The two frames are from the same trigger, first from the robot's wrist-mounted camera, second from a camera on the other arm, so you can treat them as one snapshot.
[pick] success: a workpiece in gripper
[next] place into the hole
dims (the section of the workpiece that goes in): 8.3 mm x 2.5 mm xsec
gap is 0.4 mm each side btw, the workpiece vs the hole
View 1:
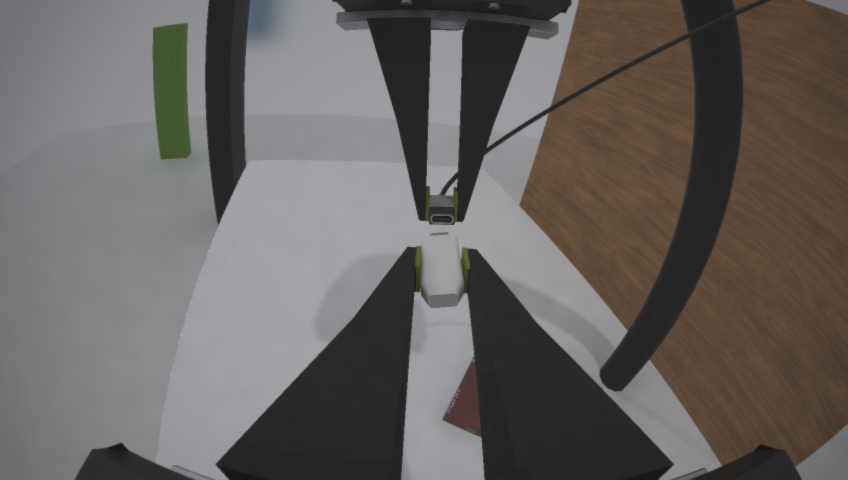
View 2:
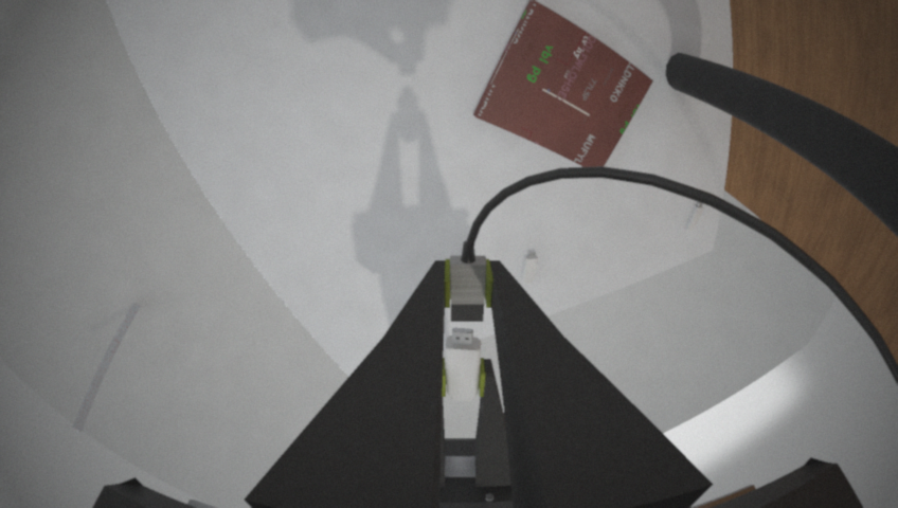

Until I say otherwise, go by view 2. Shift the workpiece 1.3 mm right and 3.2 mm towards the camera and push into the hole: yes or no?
No. Twist the workpiece 7° clockwise, as seen from its rear end. Then make that move, and push it straight in.
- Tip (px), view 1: [439, 235]
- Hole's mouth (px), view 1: [442, 219]
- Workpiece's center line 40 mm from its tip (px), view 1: [442, 293]
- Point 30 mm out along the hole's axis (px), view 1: [443, 252]
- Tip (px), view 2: [462, 330]
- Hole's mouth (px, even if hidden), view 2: [466, 317]
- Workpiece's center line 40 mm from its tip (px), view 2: [462, 391]
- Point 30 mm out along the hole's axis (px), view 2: [464, 372]
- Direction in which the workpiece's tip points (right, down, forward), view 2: [-0.02, -0.83, -0.56]
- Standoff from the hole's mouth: 9.2 mm
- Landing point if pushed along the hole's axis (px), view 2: [463, 311]
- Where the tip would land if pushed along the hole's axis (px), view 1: [439, 225]
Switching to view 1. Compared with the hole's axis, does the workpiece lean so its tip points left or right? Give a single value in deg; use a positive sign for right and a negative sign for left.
-1
